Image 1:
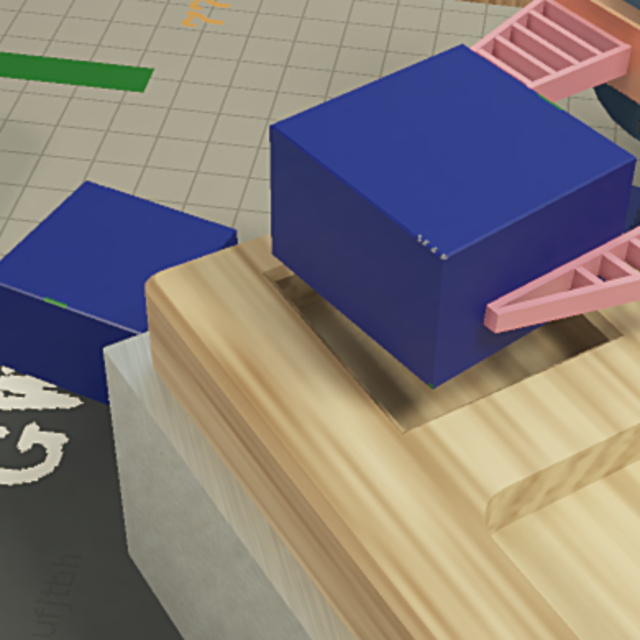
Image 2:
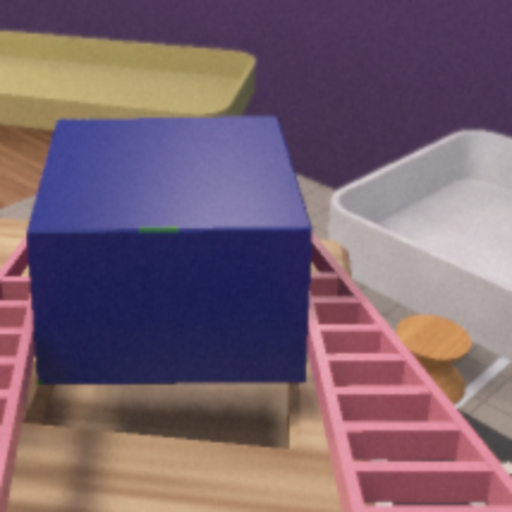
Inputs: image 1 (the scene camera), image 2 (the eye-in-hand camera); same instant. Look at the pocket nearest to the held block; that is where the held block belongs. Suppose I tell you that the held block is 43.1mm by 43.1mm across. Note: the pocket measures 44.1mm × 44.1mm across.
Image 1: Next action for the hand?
Twist the held block 8° clockwise, as seen from its top. Then slide it straight in.
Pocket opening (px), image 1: x=441, y=303
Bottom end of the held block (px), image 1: x=443, y=270
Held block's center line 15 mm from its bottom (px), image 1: x=448, y=203
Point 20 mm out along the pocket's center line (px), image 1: x=448, y=216
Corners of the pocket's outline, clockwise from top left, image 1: x=274, y=274, x=472, y=202, x=611, y=333, x=404, y=423
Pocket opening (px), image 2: x=170, y=344
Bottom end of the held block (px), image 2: x=170, y=306
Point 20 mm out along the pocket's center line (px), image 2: x=169, y=249
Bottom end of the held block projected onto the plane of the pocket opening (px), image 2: x=170, y=343
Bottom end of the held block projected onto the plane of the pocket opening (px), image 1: x=440, y=304

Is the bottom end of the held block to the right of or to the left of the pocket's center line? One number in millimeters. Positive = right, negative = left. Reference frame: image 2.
0.0

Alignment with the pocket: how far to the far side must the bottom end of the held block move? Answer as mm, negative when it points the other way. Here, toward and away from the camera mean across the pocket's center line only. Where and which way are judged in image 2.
-0.2
